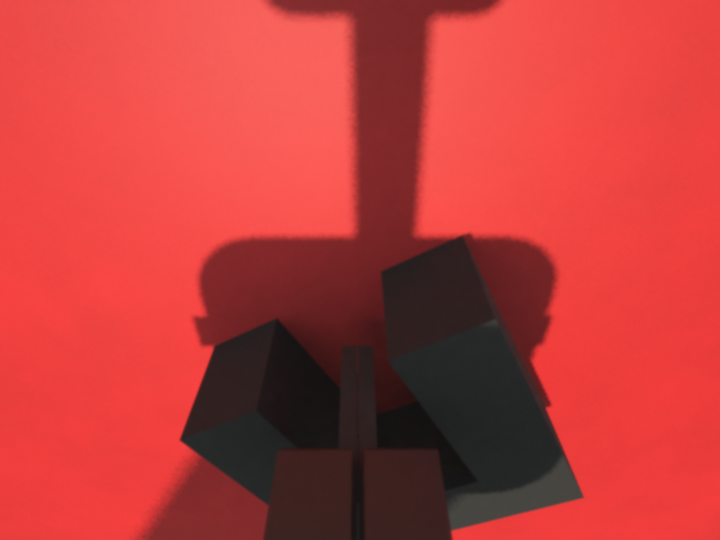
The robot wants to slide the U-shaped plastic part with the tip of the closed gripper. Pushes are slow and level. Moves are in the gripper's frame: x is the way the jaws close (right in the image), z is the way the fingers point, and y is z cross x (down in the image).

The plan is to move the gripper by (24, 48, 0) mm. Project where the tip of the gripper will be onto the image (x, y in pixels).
(432, 472)

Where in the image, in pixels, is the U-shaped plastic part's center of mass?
(400, 427)

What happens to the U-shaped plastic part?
It slides along with almost no turn.

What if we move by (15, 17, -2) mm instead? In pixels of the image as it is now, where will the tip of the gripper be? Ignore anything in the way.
(411, 420)

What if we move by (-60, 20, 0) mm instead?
(149, 421)

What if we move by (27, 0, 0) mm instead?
(462, 372)

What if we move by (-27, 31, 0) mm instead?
(267, 442)

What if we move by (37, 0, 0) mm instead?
(498, 372)

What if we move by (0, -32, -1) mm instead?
(357, 275)
